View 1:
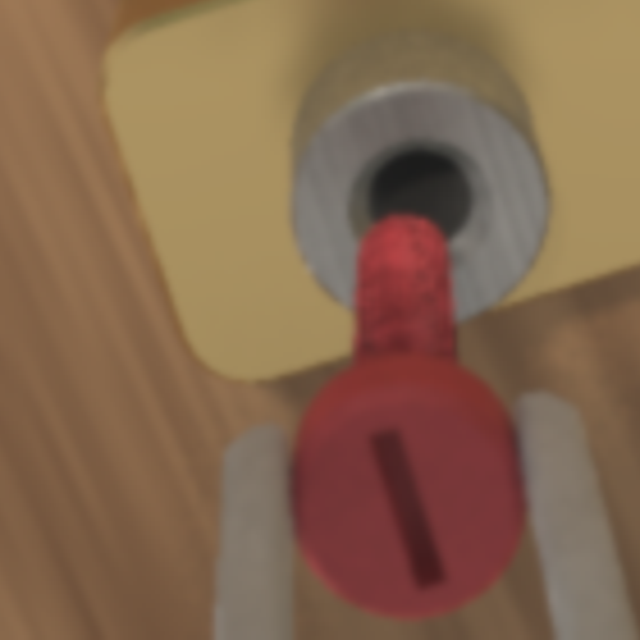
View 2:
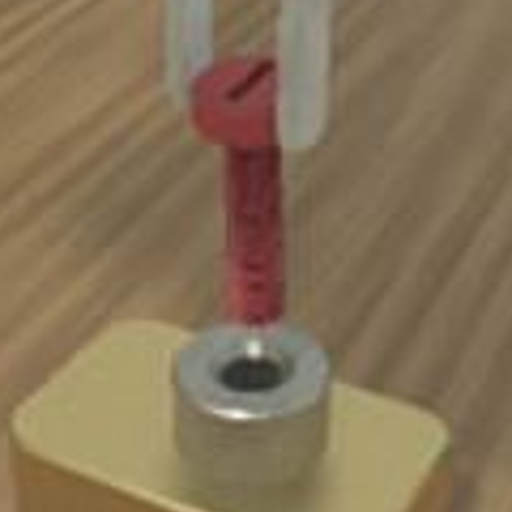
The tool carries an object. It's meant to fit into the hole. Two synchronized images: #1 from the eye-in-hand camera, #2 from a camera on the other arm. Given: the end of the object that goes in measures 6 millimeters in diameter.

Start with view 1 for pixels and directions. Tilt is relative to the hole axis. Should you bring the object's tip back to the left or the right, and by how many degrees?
The left, 2°
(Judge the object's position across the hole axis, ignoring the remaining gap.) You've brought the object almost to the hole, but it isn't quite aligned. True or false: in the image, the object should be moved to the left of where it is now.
False
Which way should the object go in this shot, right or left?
It should go right.
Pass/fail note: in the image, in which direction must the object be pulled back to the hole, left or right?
Right
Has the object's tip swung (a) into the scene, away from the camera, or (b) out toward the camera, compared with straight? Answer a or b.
a
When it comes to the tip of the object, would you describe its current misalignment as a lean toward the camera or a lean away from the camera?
Away
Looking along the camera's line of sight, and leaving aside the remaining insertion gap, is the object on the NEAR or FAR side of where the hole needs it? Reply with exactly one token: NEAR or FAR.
NEAR
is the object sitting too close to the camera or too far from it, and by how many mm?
too close to the camera, 0.9 mm
